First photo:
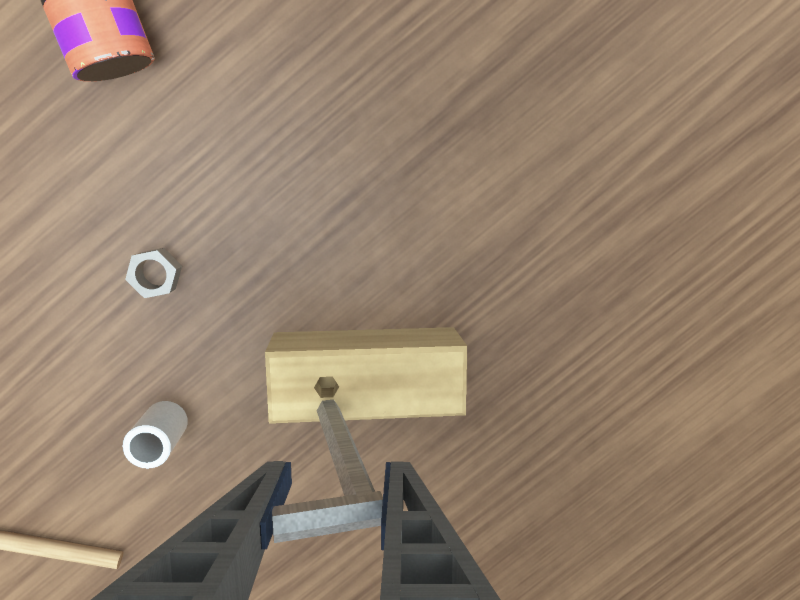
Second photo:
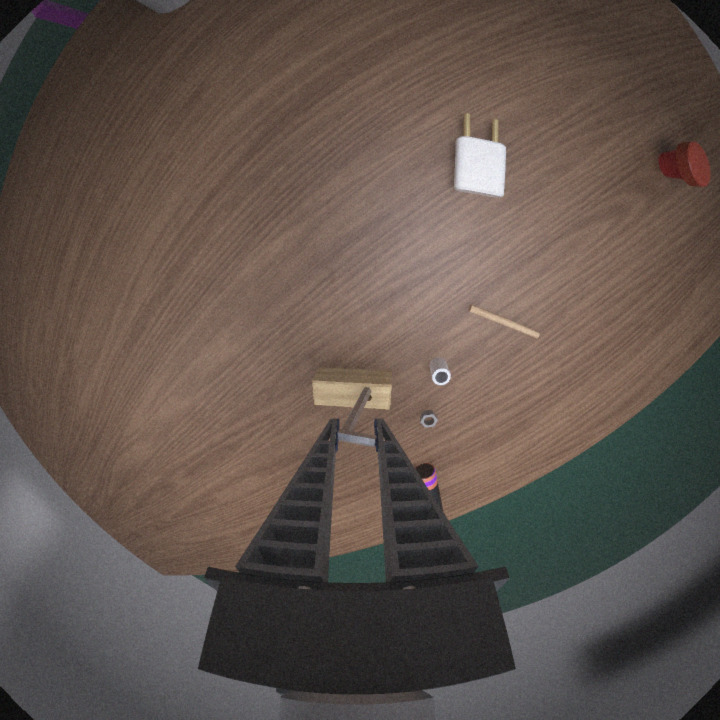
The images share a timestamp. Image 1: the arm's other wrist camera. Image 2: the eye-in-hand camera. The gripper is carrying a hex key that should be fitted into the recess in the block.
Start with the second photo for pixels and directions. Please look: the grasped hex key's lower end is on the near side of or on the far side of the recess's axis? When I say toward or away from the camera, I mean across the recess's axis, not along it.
Near side
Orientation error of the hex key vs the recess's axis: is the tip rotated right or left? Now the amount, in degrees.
10 deg right
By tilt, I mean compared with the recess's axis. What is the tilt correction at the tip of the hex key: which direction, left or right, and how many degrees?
Left, 10°
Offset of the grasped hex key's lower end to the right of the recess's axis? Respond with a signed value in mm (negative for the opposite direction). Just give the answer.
-0.8
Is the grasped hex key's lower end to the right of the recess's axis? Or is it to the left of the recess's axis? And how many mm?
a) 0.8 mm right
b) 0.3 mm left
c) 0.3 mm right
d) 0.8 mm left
d
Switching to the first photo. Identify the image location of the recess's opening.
(326, 387)
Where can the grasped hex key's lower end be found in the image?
(327, 408)
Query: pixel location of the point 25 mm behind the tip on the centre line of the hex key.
(342, 448)
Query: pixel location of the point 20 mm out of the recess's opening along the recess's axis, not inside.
(324, 415)
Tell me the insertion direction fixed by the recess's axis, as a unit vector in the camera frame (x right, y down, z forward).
[-0.09, -0.20, 0.97]
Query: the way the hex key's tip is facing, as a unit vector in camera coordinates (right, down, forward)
[-0.26, -0.21, 0.94]
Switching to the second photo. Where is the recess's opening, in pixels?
(367, 397)
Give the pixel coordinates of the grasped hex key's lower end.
(367, 390)
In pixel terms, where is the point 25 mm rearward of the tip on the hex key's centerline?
(357, 409)
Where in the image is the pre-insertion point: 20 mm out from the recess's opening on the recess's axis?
(365, 413)
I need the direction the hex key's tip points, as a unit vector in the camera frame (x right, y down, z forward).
[0.28, -0.42, 0.86]
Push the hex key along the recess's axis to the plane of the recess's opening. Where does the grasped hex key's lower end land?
(367, 390)
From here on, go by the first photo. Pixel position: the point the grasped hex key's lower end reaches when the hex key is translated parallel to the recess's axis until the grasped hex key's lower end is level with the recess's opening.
(327, 408)
